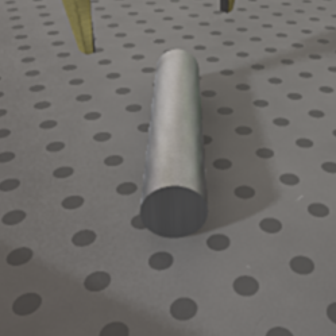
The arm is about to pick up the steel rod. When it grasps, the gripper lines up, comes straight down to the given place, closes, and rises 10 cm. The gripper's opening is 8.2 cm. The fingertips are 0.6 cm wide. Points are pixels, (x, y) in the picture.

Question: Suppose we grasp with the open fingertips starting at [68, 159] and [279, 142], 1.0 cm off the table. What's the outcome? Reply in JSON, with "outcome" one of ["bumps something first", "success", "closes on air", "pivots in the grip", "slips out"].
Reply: {"outcome": "success"}
